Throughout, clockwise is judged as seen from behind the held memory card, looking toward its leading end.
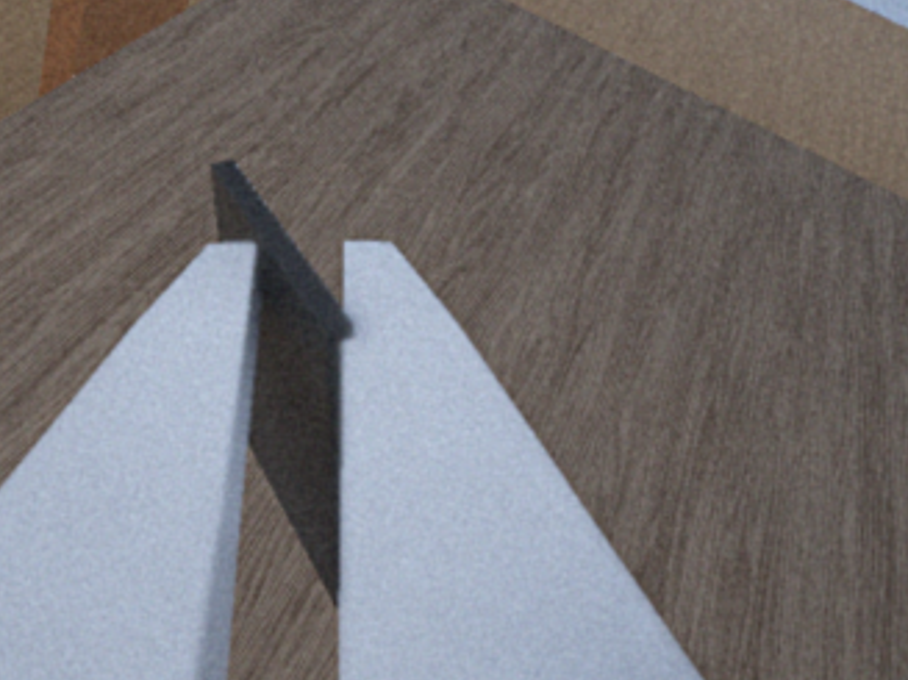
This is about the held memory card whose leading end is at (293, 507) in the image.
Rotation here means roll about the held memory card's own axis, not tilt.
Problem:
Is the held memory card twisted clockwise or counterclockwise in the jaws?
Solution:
counterclockwise
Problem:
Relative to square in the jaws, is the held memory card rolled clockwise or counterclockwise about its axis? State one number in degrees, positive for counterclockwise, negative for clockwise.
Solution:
+25
